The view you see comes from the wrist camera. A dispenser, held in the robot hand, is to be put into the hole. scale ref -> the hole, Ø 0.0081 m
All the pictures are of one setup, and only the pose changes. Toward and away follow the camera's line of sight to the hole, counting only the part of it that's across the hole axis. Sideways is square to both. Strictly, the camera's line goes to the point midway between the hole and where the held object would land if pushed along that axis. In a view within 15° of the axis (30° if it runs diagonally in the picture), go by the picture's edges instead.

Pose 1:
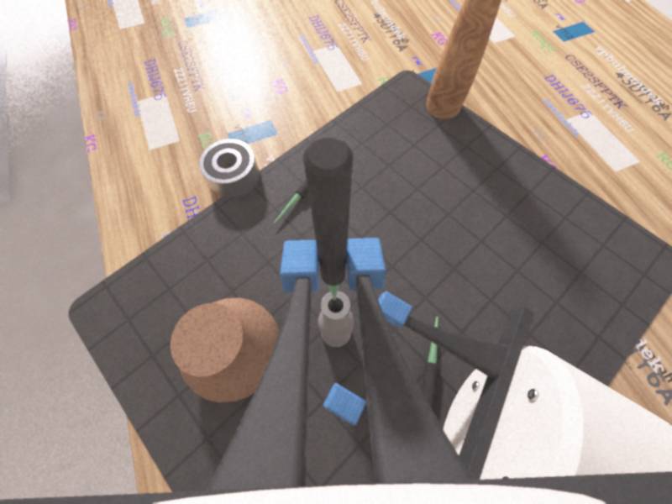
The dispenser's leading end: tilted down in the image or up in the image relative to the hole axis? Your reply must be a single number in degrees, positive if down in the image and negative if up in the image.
0

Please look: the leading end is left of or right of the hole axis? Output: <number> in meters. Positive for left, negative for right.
0.0005

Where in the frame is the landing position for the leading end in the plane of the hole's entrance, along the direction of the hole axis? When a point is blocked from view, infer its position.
(334, 306)

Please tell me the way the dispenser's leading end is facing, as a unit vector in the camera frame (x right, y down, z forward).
[0.01, 0.39, 0.92]

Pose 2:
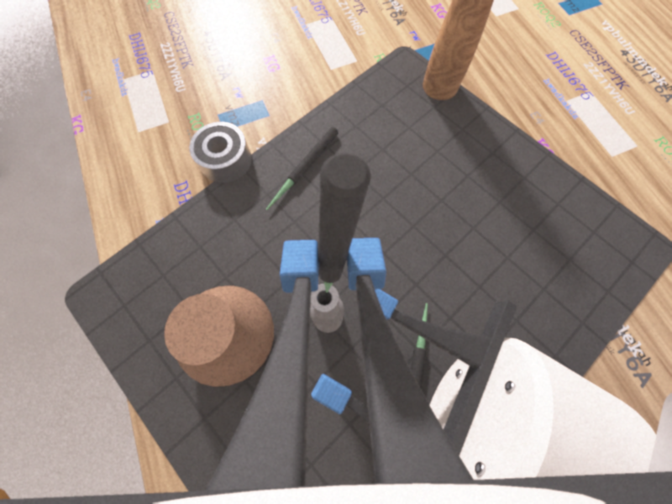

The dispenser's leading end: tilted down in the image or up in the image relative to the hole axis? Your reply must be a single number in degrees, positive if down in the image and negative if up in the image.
0

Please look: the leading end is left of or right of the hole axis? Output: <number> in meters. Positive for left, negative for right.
-0.0017

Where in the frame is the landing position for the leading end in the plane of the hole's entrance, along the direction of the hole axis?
(327, 297)

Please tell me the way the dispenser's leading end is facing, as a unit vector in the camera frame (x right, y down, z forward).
[-0.06, 0.32, 0.94]

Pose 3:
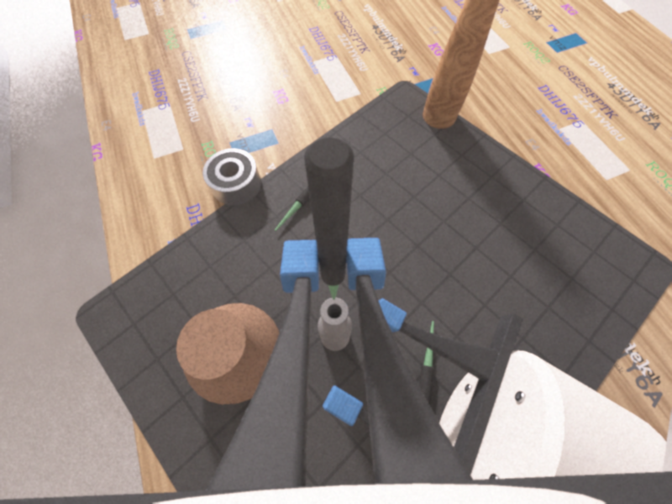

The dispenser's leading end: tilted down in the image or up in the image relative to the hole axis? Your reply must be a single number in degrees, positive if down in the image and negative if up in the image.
0

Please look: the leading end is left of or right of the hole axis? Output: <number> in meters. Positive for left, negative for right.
0.0001

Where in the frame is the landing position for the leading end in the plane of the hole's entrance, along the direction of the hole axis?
(334, 310)

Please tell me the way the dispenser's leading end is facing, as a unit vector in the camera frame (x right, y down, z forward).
[0.00, 0.39, 0.92]

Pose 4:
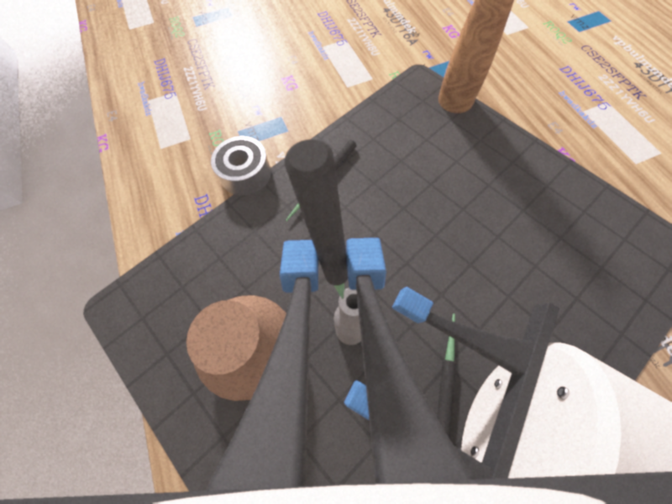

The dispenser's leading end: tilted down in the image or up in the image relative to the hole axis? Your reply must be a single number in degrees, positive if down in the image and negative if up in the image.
0

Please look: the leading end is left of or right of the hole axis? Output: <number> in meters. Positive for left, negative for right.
0.0055

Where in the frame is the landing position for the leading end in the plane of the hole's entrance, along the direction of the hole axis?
(342, 303)

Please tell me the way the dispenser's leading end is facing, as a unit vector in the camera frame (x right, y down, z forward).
[0.08, 0.39, 0.92]

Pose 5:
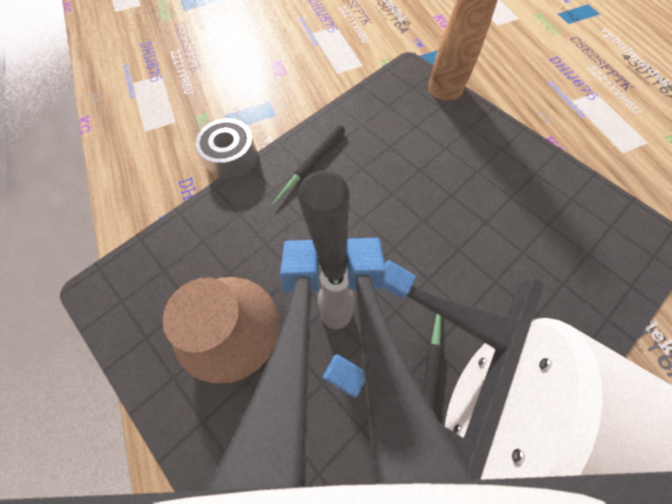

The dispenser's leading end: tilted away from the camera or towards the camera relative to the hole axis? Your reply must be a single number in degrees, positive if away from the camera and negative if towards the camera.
9

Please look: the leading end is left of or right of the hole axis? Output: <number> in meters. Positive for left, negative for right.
-0.0002

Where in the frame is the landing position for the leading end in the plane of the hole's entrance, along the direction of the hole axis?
(336, 284)

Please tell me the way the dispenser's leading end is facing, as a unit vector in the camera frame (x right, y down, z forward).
[0.02, 0.25, 0.97]

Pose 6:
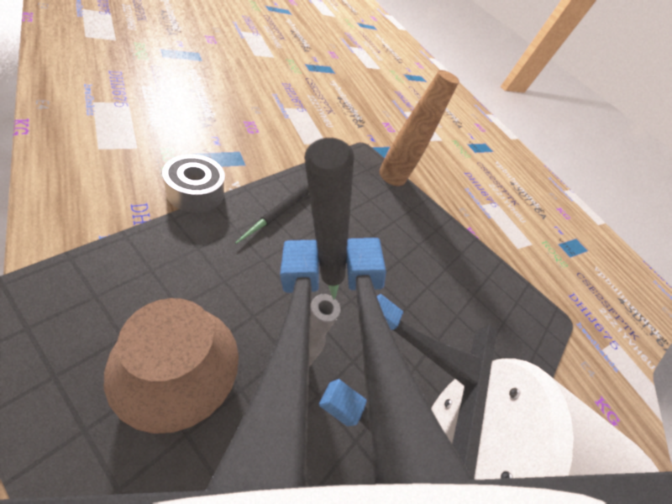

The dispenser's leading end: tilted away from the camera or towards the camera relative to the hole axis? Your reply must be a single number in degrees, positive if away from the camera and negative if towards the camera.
20

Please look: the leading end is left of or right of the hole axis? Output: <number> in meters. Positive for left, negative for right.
-0.0009

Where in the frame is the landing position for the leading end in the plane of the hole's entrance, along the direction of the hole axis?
(327, 309)

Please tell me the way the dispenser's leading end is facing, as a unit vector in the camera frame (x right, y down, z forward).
[0.00, 0.39, 0.92]

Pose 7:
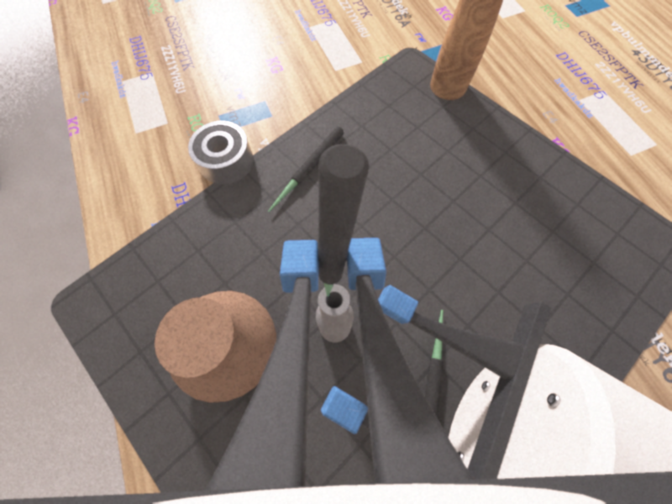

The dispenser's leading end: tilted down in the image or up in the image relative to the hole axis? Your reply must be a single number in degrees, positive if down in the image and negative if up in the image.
0

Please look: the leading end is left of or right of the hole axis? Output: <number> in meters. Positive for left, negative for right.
0.0031

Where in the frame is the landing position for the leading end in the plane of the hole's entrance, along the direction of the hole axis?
(327, 295)

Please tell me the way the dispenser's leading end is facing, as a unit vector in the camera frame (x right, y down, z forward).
[-0.05, 0.36, 0.93]

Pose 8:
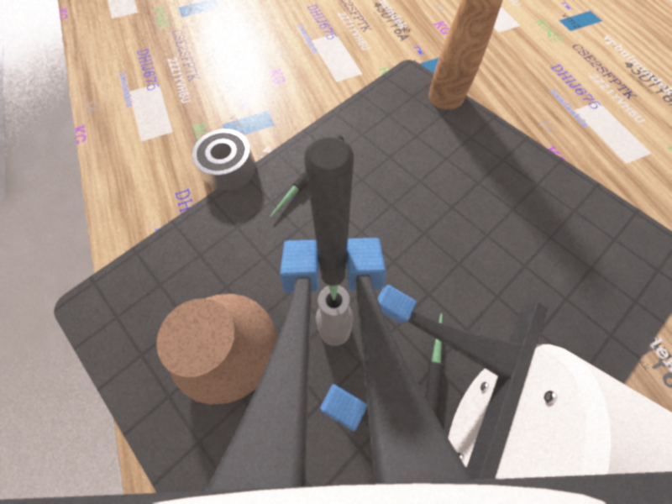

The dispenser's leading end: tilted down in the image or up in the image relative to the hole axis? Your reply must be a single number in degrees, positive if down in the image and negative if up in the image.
0

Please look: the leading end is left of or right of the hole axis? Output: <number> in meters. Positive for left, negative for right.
0.0000

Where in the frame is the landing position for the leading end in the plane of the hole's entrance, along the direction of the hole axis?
(334, 300)

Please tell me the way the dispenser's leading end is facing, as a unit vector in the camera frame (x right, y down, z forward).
[0.00, 0.39, 0.92]
